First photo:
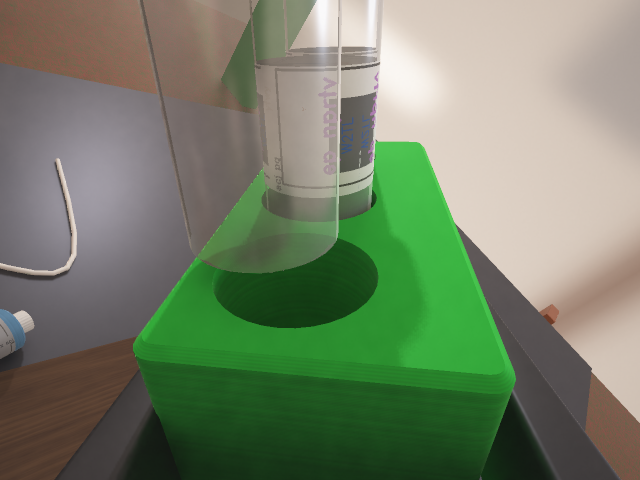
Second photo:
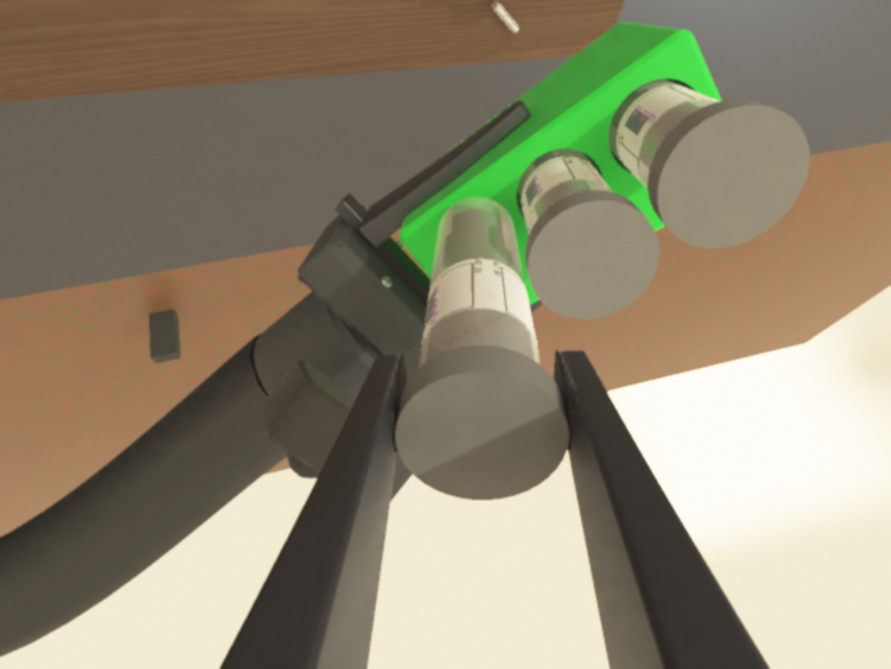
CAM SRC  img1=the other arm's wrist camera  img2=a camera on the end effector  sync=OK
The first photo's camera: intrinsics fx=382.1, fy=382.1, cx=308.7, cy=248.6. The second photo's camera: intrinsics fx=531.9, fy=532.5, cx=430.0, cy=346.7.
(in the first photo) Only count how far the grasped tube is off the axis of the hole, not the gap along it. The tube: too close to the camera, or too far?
Too far

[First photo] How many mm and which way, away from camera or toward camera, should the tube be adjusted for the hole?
6 mm toward the camera.

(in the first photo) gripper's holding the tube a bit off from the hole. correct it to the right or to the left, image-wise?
to the right

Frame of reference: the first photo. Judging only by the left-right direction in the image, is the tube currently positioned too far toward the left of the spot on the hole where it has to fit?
Yes
